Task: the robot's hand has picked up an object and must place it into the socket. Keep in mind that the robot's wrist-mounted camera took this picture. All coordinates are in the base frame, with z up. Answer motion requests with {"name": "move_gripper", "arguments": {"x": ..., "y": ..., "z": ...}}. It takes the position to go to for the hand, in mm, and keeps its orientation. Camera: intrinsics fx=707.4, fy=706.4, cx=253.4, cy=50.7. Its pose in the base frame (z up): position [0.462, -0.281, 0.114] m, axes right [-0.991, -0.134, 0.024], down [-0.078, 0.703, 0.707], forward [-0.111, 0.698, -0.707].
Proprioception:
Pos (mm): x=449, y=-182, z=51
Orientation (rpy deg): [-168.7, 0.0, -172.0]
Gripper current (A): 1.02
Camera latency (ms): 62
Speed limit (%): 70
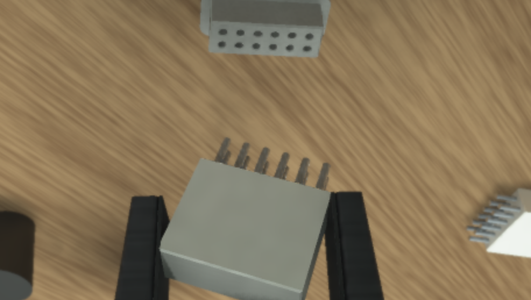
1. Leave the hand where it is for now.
{"name": "move_gripper", "arguments": {"x": 449, "y": -182, "z": 51}}
